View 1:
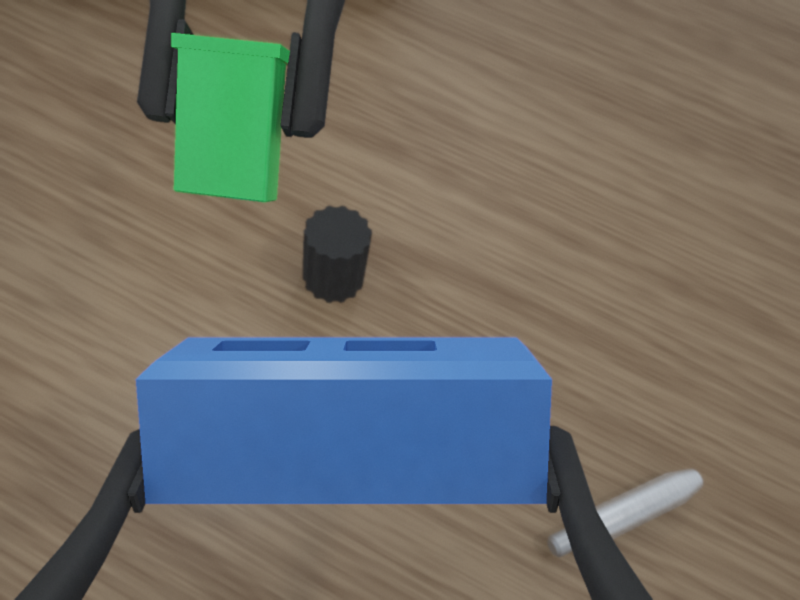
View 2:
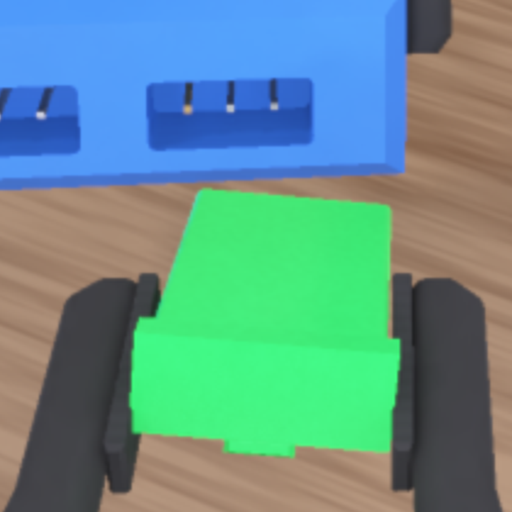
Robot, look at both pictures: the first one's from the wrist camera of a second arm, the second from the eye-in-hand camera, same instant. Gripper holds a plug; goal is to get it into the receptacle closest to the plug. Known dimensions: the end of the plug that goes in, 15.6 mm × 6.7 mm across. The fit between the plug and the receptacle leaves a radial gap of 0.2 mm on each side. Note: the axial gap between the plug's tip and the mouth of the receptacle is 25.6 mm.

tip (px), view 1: (226,196)
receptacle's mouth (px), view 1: (262,345)
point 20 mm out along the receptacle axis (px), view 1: (257,230)
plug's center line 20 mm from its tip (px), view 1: (232,70)
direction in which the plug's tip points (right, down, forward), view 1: [-0.11, 0.97, 0.21]
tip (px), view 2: (292,233)
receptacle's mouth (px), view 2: (230,114)
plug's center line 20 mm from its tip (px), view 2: (269,361)
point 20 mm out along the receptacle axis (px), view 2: (229,205)
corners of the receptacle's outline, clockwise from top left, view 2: (145,82), (313,77), (314,144), (148,151)
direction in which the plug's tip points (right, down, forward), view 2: [-0.02, -0.25, 0.97]
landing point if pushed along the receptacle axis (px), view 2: (282,112)
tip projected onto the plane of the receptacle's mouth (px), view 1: (233,345)

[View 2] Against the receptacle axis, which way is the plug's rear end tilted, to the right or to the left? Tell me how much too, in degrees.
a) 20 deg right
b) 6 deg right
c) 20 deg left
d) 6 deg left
d

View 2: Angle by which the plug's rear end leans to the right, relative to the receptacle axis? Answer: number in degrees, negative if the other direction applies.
-6

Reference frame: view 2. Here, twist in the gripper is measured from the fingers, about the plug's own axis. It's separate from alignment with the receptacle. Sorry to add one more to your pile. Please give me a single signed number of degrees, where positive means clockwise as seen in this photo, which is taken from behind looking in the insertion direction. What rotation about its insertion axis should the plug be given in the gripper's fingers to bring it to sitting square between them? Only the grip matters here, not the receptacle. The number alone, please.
-5

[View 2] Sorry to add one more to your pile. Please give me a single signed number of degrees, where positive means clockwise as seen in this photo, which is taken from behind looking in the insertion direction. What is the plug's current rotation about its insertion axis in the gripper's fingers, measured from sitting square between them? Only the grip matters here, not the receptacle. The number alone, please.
5

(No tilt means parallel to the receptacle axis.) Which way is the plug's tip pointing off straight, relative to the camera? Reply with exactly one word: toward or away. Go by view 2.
away

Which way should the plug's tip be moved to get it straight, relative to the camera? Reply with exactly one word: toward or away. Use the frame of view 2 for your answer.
toward

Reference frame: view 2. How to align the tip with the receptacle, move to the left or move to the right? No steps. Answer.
left

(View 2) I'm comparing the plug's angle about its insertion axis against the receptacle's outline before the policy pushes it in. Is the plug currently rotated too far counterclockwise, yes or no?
No.

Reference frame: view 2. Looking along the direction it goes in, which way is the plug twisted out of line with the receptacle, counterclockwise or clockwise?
It's twisted 5° clockwise out of line.

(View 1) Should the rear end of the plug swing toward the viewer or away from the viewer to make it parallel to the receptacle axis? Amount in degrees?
away, 3 deg

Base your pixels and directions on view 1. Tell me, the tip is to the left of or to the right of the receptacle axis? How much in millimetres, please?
left, 5 mm
